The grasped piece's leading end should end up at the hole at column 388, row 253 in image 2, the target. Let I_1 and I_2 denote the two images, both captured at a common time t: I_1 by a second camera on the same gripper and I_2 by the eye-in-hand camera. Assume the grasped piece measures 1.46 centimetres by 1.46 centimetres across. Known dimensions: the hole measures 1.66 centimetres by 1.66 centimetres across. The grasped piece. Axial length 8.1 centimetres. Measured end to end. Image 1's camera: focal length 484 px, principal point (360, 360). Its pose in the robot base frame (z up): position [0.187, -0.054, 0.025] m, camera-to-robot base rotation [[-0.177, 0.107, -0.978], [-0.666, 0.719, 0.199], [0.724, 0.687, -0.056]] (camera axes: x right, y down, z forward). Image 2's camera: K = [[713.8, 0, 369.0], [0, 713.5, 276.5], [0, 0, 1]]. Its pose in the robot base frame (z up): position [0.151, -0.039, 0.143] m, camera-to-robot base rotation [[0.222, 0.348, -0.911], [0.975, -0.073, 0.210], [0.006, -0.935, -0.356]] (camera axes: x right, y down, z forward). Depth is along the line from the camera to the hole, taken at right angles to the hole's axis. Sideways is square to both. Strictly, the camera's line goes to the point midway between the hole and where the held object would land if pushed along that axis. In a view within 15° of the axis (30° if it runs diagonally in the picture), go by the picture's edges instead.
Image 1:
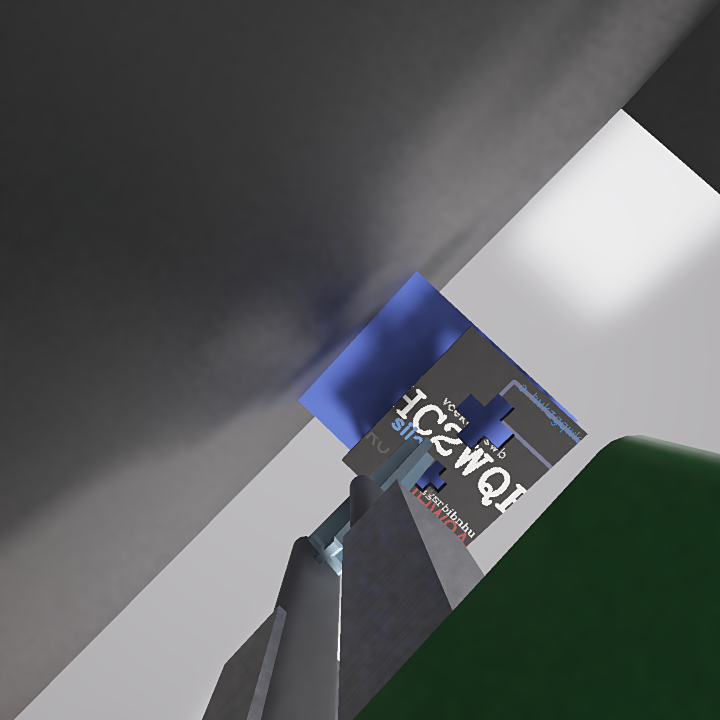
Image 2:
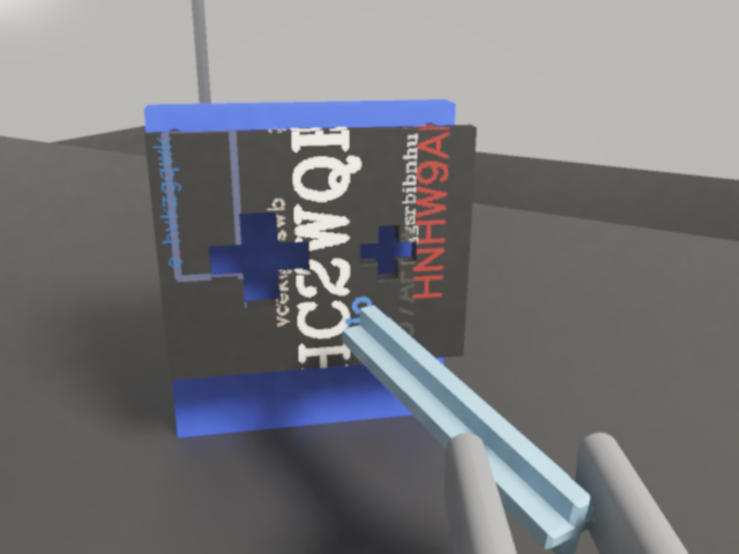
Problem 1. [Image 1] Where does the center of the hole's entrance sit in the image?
(429, 476)

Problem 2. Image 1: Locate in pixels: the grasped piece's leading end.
(420, 449)

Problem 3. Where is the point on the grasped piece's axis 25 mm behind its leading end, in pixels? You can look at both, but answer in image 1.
(398, 473)

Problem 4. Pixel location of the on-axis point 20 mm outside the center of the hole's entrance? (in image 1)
(429, 490)

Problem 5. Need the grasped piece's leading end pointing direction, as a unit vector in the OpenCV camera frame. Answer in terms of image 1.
[0.46, -0.24, 0.85]

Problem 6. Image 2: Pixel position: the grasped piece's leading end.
(364, 328)

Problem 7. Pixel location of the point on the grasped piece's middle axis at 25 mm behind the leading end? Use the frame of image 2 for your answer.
(414, 376)

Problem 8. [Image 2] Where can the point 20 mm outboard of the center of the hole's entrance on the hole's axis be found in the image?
(404, 277)

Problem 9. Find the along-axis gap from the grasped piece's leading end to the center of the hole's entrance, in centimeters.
1.78

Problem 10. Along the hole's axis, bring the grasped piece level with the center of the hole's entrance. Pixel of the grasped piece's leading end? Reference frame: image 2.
(353, 303)

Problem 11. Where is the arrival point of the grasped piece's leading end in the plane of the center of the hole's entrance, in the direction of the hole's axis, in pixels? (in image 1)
(421, 439)

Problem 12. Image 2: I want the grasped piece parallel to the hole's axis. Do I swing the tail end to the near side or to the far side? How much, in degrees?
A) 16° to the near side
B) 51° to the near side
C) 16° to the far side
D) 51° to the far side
A

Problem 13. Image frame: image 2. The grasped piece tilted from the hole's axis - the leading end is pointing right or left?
Left

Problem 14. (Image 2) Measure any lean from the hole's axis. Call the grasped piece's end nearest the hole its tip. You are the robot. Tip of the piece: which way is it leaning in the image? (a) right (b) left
b

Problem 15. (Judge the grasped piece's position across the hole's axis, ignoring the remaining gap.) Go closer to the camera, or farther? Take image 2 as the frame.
Closer.

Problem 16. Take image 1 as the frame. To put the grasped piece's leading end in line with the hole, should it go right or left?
Right

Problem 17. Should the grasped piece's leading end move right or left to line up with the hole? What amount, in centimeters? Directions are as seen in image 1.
0.50 cm right

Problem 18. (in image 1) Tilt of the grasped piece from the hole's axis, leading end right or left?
Right
